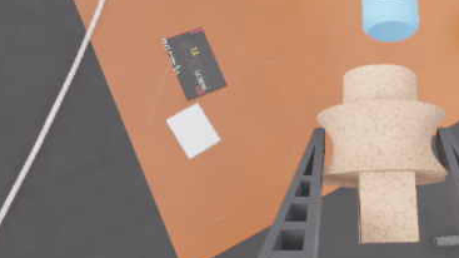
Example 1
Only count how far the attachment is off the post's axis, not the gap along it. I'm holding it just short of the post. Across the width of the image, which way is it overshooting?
To the left.

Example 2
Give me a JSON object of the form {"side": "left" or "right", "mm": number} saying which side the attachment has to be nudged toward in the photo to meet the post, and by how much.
{"side": "right", "mm": 4.8}

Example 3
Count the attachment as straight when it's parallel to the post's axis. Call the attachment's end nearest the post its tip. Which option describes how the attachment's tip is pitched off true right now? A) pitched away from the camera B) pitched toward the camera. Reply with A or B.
B

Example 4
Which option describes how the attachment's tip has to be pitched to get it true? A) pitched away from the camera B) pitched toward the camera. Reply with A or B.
A

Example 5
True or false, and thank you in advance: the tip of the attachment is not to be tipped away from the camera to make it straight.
False
